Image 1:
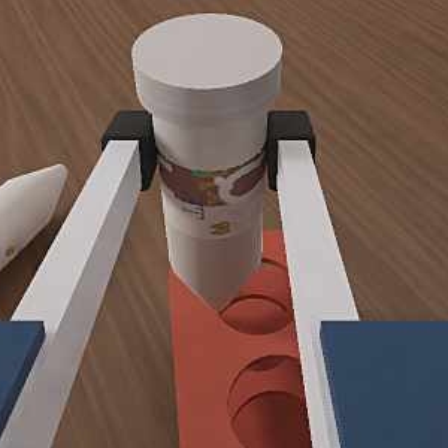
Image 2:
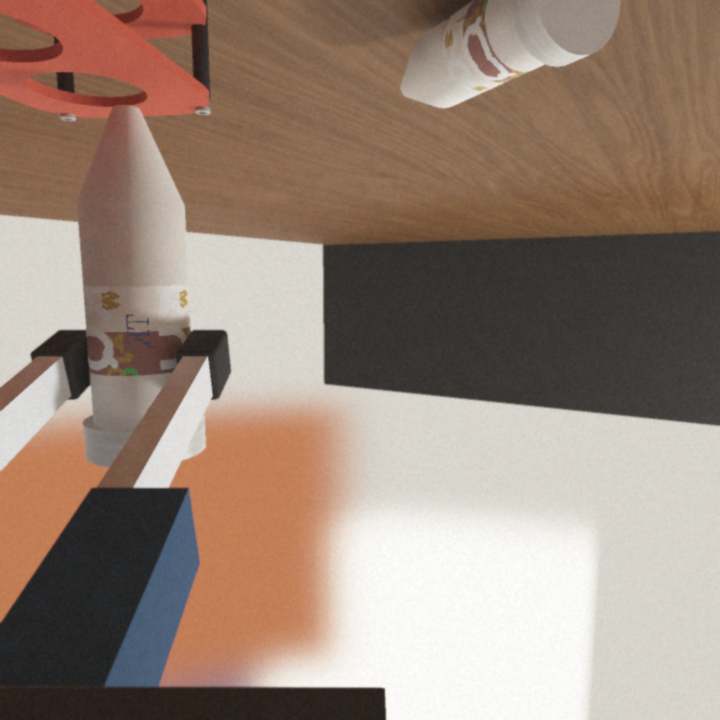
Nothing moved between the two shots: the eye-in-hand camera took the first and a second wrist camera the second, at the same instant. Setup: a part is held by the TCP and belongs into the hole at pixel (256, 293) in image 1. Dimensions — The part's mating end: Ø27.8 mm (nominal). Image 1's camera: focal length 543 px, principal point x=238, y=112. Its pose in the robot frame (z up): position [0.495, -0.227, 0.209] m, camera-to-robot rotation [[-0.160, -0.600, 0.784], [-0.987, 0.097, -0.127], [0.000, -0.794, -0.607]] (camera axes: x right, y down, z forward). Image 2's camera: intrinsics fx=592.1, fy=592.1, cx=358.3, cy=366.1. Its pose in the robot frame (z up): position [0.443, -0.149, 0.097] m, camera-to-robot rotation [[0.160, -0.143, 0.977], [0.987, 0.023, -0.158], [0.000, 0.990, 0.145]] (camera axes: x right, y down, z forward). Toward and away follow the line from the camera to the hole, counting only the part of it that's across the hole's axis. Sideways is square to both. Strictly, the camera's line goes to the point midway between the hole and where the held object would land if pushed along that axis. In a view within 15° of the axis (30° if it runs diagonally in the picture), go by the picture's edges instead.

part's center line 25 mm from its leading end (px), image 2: x=132, y=204
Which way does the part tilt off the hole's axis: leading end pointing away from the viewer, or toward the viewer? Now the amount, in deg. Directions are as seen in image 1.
toward, 1 degree
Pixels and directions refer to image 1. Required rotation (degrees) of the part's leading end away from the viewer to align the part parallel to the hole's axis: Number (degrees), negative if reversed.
+1
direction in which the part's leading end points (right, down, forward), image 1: [0.00, 0.80, 0.59]
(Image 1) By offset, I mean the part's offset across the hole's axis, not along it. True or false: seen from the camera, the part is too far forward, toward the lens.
True
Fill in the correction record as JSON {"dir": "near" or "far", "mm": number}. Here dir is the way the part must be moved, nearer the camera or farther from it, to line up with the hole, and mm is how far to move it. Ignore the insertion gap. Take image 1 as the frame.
{"dir": "far", "mm": 7.5}
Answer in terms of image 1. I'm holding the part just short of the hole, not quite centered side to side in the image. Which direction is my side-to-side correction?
Rightward.
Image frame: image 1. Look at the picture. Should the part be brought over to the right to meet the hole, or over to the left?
right
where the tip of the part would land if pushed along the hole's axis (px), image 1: x=218, y=313
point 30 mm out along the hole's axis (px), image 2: x=95, y=201
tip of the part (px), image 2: x=126, y=108
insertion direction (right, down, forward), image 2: [0.00, -0.99, -0.14]
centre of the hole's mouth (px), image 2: x=89, y=90
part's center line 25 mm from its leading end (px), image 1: x=216, y=251
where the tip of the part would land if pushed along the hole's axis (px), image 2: x=124, y=81
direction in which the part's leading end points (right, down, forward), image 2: [0.00, -0.99, -0.16]
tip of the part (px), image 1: x=218, y=301
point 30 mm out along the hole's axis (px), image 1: x=258, y=236
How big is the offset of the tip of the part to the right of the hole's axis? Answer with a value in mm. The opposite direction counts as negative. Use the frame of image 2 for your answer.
+9.1
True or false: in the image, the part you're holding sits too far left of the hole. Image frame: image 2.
False
